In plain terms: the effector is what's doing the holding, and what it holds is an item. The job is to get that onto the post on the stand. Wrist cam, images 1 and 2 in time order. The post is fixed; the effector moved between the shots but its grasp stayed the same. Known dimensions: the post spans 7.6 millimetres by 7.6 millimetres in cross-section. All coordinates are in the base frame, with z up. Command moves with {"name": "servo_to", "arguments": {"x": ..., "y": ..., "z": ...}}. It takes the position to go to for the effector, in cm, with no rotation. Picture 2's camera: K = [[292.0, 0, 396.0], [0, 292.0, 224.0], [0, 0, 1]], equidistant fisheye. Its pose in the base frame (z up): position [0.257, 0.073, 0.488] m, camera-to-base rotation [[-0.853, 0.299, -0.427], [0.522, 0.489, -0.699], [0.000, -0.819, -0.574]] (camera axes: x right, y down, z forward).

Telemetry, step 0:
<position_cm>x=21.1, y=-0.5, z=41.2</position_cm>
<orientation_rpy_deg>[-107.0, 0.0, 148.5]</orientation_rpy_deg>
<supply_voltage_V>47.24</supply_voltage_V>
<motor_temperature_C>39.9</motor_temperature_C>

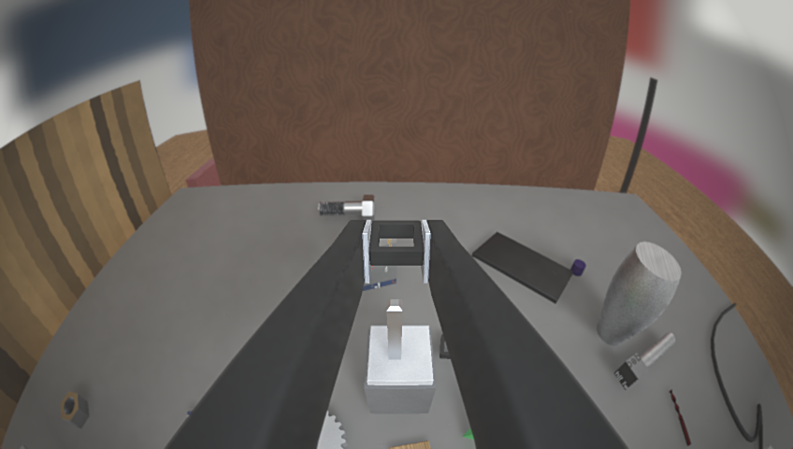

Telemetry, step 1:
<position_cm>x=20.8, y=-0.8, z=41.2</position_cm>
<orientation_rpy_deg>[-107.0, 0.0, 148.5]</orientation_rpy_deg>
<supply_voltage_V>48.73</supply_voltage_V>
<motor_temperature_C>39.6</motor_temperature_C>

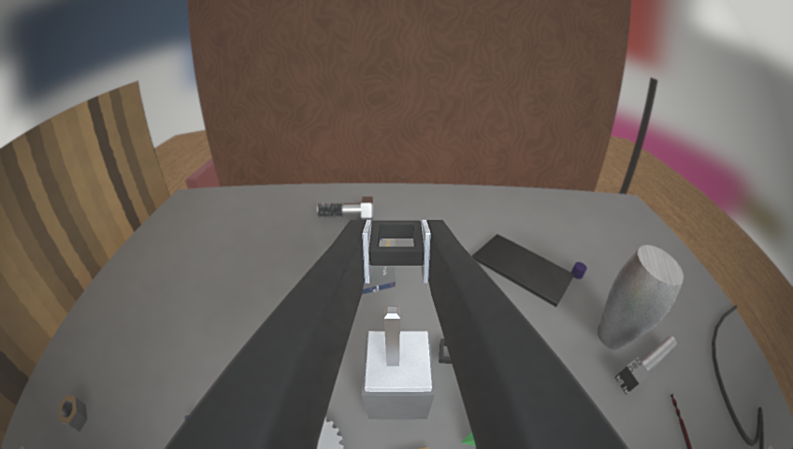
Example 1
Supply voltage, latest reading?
48.73 V
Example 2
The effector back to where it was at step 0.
{"name": "servo_to", "arguments": {"x": 21.1, "y": -0.5, "z": 41.2}}
